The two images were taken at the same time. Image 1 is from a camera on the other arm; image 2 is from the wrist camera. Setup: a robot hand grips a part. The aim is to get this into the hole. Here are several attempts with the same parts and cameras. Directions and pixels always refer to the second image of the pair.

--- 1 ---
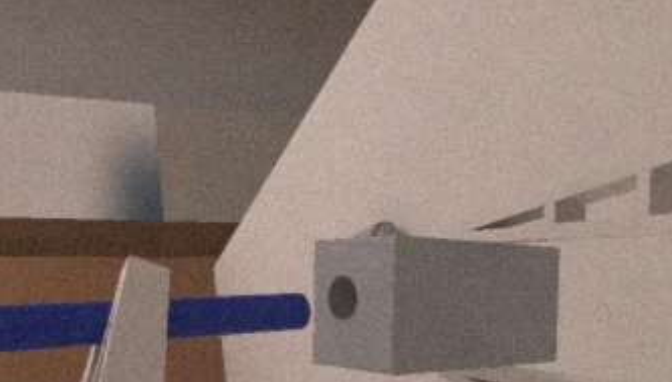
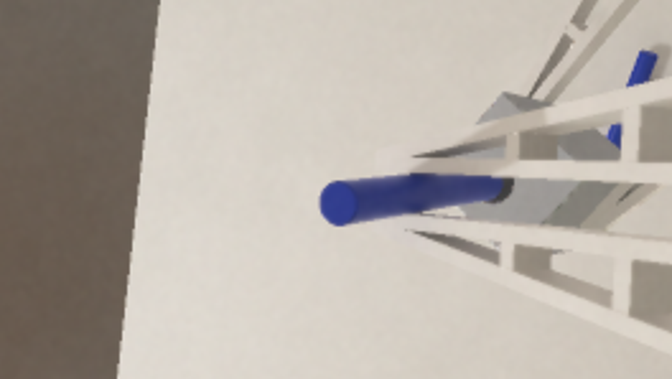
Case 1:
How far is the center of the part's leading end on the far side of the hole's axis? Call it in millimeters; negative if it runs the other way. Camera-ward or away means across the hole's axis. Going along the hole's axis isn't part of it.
-2.7
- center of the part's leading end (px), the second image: (486,183)
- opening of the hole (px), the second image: (493,182)
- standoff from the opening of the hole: 10.0 mm

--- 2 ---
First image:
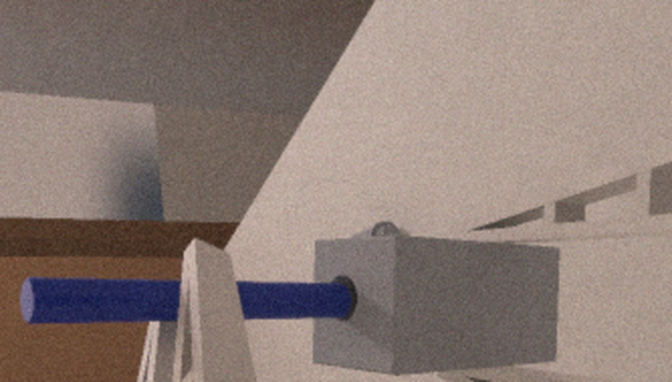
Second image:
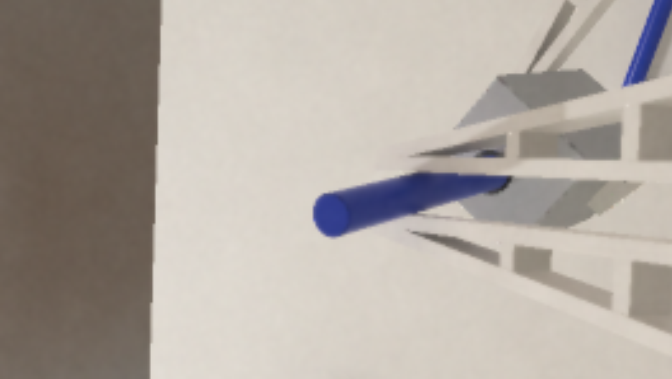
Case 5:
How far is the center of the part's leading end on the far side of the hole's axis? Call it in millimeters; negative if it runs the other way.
-0.6
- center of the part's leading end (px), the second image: (492,172)
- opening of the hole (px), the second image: (490,172)
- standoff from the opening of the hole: 0.6 mm

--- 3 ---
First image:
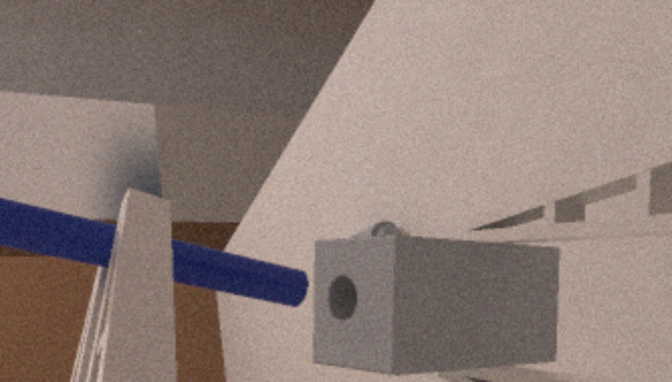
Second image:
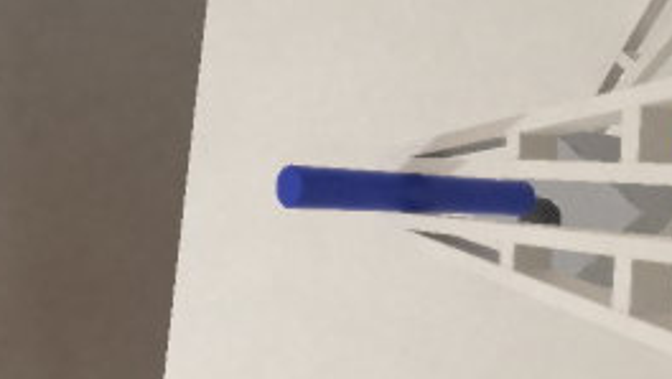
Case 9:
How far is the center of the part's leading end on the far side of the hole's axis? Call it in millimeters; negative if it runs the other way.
-1.5
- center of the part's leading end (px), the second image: (521,198)
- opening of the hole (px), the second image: (539,218)
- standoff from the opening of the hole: 11.8 mm

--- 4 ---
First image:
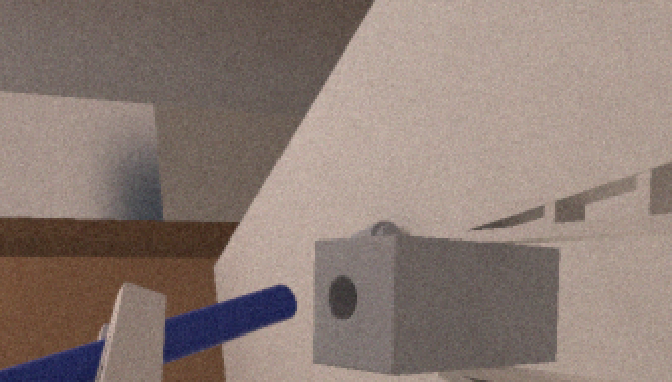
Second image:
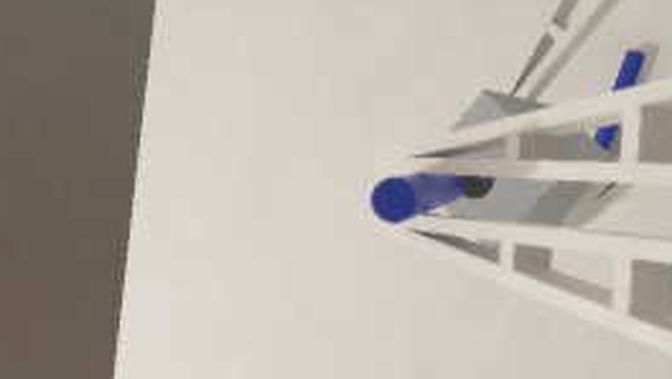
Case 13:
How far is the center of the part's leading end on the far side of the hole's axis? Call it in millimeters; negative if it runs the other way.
0.6
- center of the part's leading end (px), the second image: (447,186)
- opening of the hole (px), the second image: (474,178)
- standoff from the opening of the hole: 11.1 mm

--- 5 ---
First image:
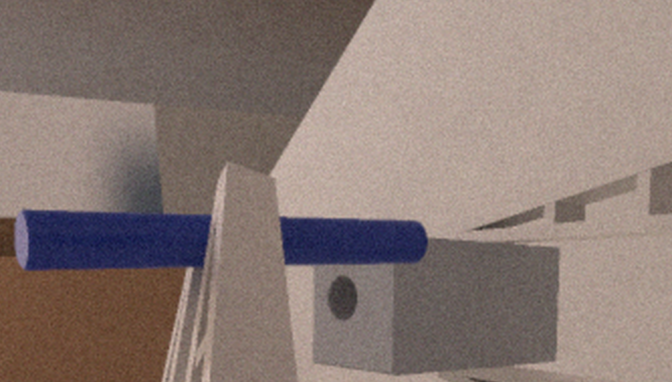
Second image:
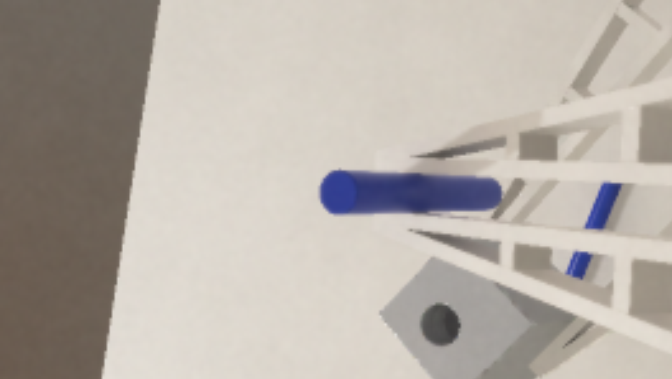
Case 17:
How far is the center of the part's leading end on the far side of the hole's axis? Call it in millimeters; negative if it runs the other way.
-11.9
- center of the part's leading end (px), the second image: (486,193)
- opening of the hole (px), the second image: (440,324)
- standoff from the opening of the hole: 7.8 mm

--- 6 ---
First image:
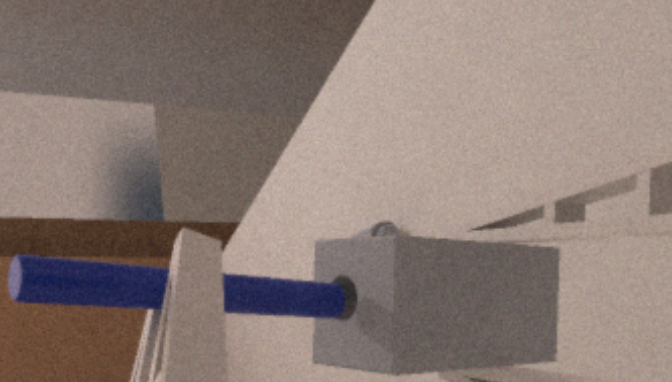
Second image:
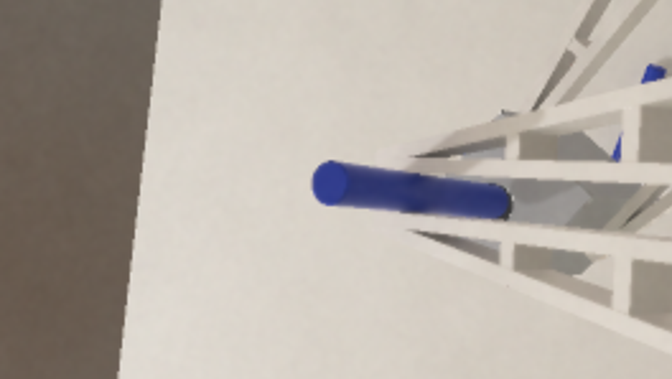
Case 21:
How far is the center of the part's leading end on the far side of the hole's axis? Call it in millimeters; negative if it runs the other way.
-1.2
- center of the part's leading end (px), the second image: (492,201)
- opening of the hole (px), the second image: (491,204)
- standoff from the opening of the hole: 2.5 mm
